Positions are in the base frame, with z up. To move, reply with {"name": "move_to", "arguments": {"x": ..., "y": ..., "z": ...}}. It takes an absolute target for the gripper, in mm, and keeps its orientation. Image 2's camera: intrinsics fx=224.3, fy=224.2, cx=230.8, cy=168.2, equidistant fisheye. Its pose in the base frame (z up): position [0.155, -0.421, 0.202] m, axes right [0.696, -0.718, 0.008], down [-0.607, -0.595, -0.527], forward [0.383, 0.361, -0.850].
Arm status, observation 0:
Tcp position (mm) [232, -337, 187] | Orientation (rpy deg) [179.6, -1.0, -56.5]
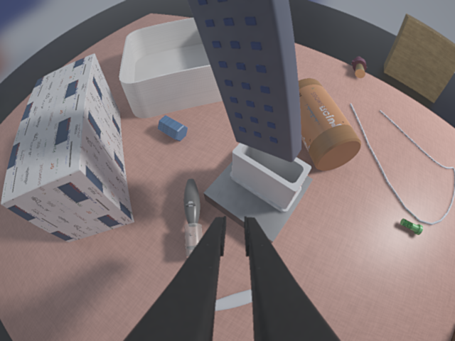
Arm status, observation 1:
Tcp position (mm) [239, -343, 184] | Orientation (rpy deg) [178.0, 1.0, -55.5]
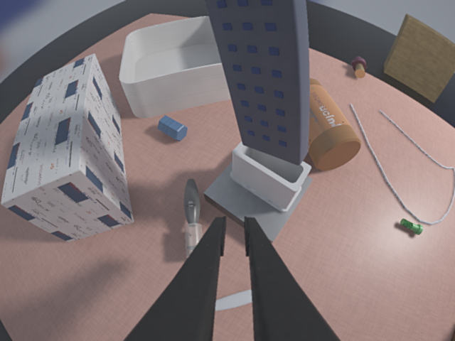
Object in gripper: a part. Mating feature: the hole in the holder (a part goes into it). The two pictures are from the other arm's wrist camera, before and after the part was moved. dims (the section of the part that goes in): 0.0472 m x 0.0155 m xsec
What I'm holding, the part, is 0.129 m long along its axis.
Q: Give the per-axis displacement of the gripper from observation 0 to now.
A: [7, -6, -3]

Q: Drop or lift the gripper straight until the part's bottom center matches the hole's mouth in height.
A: {"name": "move_to", "arguments": {"x": 239, "y": -343, "z": 165}}

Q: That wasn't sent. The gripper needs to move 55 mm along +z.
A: {"name": "move_to", "arguments": {"x": 239, "y": -343, "z": 239}}
